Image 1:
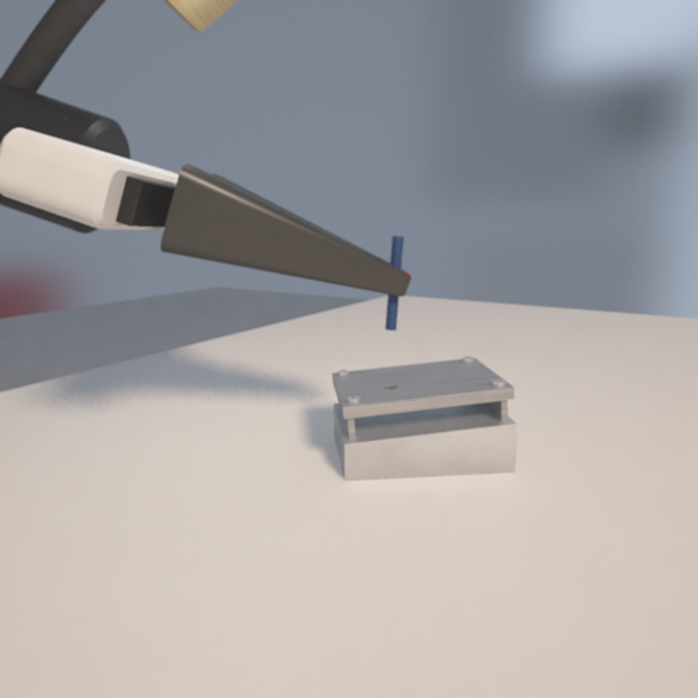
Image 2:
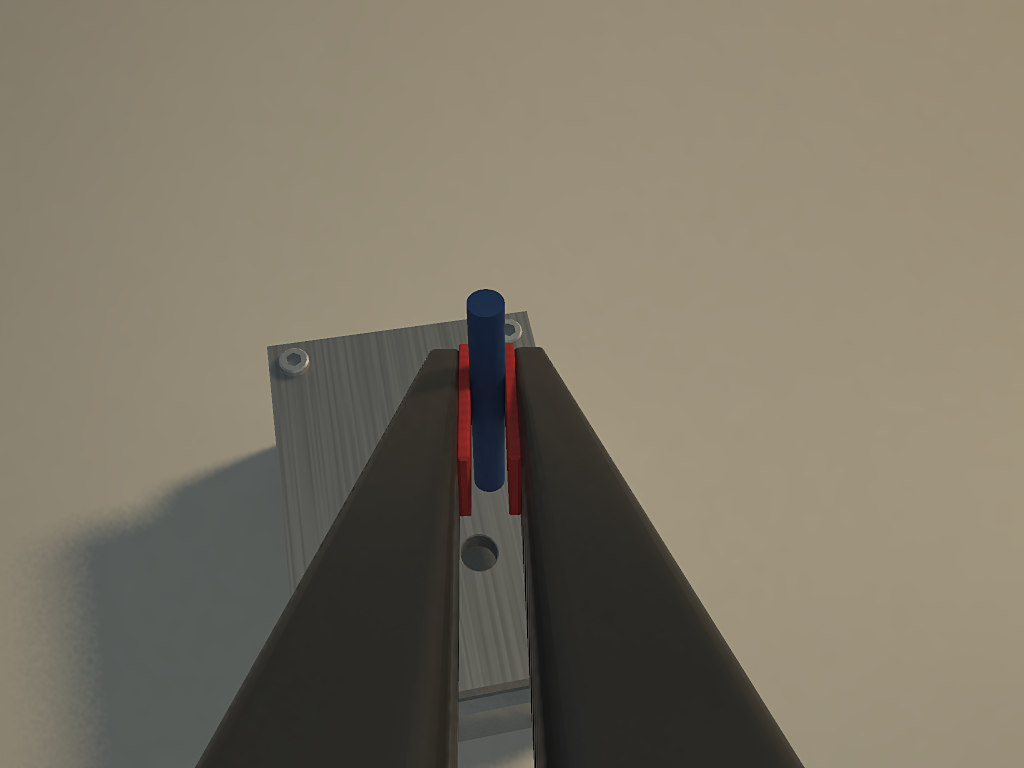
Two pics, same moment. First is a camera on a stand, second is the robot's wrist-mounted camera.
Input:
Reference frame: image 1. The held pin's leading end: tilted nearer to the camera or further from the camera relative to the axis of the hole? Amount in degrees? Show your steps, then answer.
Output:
If it were straight, the held pin would be seen about 78° from end-on
It's seen about 81° from end-on
Its rear end leans 81 - 78 = 3° further from the camera, so its leading end points nearer to the camera
Final answer: Nearer, 3°
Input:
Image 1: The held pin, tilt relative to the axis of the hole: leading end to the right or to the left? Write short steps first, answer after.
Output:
Leading end at [390, 329]
30 mm back along its center line: [395, 265]
If it were straight, that would be at [386, 266]
The difference has a component of 9.3 px to the right
At about 2.17 px/mm, that's 9.3 / 2.17 = 4.3 mm
Its rear end leans asin(4.3 / 30) = 8° that way, so its leading end points to the left
Final answer: Left
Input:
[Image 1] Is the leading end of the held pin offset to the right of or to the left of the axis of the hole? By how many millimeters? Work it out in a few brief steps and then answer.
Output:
Leading end at [390, 329], hole at [389, 387]
Gap along the axis ≈ 28.8 mm
Pushed straight in, it lands at [394, 387]
Its miss has a component of 4.7 px to the right
Scale that way ≈ 2.06 px/mm
Offset = 4.7 / 2.06 = 2.3 mm
Final answer: Right, 2.3 mm
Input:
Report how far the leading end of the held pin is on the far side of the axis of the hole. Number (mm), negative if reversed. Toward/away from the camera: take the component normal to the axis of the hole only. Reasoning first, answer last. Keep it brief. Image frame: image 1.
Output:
Image 1: leading end at [390, 329], hole at [389, 387]
Image 2: leading end at [489, 479], hole at [479, 552]
Let g be the gap along the axis, d the offset away from image 1's camera, and s the offset to the right in image 1
s ≈ 2.3 mm
In image 1 it looks 27.2 mm out along the axis: 0.95 g + 0.3 d = 27.2
In image 2 it looks 0.8 mm across the axis (right is positive): -1.0 d - 0.1 s = 0.8
Solving: g = 29.0 mm, d = -1.0 mm
Final answer: -1.0
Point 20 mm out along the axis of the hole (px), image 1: [387, 347]
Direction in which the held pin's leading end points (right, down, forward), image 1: [-0.06, 0.98, 0.20]
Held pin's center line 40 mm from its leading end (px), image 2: [485, 320]
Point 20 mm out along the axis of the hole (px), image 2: [482, 511]
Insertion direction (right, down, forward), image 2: [-0.05, 0.51, 0.86]
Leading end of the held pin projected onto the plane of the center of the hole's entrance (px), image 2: [483, 541]
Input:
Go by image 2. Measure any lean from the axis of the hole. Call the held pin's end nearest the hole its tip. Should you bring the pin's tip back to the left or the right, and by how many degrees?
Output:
The left, 3°
